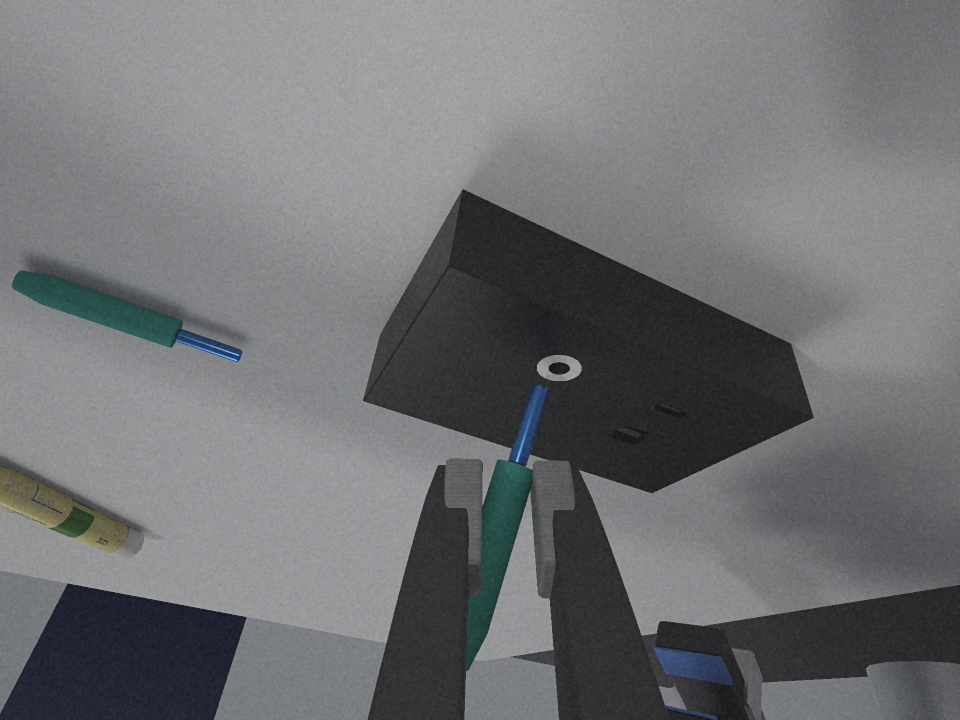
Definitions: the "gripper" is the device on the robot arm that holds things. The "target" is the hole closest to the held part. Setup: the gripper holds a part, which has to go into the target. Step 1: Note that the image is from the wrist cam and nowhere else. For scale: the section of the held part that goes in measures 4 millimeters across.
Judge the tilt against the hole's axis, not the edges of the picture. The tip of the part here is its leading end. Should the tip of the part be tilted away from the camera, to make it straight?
Yes

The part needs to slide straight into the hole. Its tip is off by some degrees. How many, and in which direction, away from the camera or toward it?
17.8 degrees, toward the camera.

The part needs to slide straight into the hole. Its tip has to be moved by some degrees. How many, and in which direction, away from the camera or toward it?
17.8 degrees, away from the camera.

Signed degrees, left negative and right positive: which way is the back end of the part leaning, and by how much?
-14.9°

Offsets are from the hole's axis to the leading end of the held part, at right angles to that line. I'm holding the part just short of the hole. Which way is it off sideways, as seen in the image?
Left.

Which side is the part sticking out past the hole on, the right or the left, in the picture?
left

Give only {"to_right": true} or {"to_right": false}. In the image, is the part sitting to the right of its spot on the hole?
{"to_right": false}
